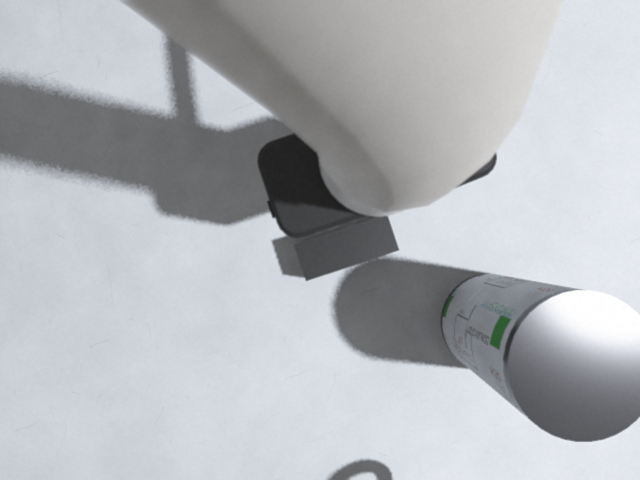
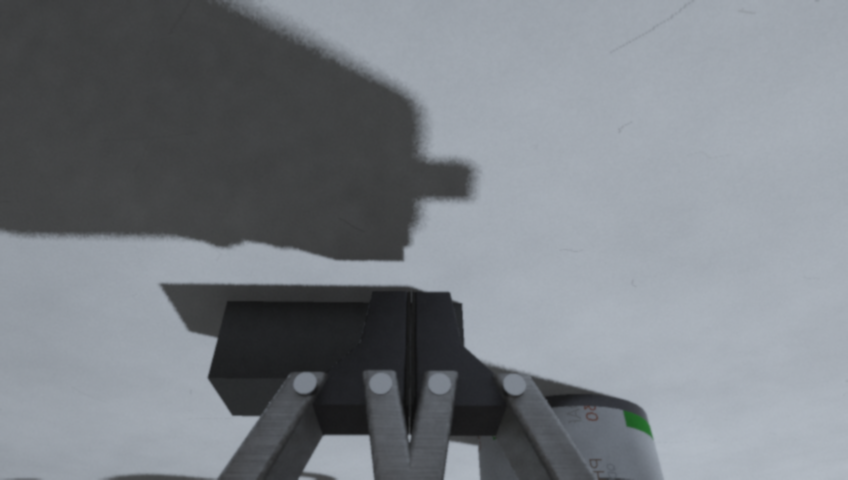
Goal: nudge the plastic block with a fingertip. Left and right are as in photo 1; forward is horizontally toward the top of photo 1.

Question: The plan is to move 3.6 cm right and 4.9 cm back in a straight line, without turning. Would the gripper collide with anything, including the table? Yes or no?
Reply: Yes
